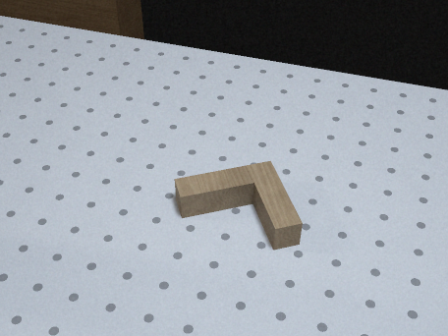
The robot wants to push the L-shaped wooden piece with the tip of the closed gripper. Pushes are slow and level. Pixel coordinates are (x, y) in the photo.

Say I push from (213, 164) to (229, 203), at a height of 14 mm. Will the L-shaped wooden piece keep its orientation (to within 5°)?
No
